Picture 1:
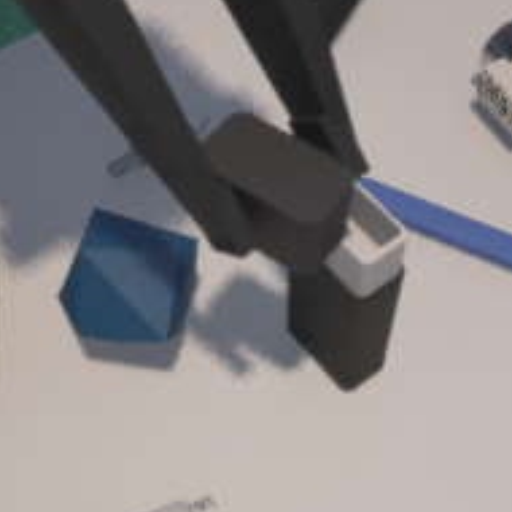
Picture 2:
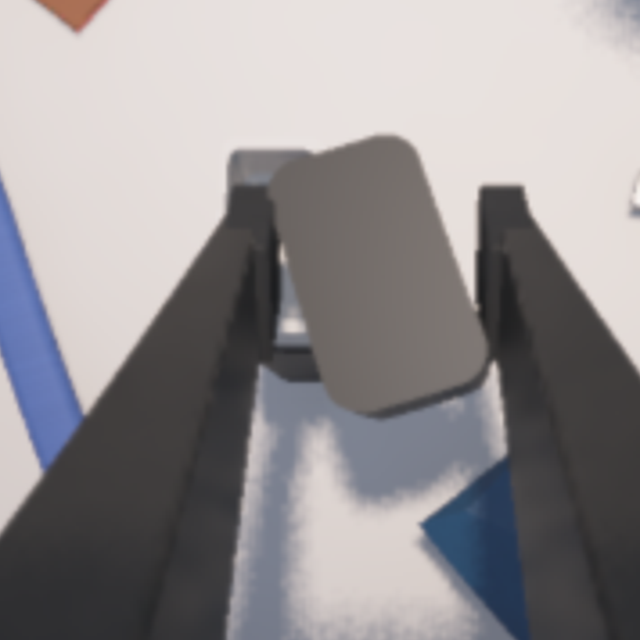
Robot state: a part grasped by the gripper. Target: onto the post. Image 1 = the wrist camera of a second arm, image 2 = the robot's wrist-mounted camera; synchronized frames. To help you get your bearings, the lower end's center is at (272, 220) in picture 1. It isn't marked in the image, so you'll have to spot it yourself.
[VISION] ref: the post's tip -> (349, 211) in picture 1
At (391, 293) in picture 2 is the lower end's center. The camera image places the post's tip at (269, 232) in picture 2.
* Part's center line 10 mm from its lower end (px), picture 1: (273, 191)
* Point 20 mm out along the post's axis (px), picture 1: (355, 153)
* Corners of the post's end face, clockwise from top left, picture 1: (288, 189), (334, 160), (412, 234), (365, 266)
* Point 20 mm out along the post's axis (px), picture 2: (245, 197)
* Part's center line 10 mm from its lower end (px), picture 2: (382, 281)
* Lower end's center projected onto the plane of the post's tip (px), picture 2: (391, 294)
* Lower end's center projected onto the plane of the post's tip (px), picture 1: (272, 222)
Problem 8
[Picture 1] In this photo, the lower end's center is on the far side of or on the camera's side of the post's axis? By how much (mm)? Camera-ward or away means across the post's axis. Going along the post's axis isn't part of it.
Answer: 4.0 mm to the camera's side
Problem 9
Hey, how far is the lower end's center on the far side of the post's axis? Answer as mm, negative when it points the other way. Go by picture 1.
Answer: -4.0
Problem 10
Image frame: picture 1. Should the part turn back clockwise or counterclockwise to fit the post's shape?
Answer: clockwise
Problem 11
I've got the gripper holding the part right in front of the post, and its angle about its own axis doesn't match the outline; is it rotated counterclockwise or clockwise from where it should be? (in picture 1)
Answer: It's rotated 17.0° counterclockwise from where it should be.
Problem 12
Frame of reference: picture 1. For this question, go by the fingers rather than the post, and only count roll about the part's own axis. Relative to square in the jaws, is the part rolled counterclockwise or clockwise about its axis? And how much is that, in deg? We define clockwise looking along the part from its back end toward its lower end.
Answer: 17.0° counterclockwise
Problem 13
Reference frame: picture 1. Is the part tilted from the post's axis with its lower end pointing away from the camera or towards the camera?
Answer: Towards
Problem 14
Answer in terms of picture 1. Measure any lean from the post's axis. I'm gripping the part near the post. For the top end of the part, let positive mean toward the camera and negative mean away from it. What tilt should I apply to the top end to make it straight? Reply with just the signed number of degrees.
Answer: 2.5
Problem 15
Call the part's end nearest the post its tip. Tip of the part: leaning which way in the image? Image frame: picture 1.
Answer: Left
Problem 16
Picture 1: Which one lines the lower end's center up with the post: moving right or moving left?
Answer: Right
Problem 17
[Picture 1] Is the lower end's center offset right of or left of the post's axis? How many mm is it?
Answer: 17.7 mm left
